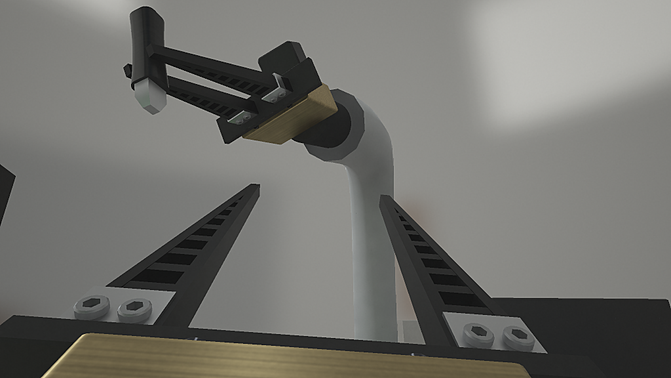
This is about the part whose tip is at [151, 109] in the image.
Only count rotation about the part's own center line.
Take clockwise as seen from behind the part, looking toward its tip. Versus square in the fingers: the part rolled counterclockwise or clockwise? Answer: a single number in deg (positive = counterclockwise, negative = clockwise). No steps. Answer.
13
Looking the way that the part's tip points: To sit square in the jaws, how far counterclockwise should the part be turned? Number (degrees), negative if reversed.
-13
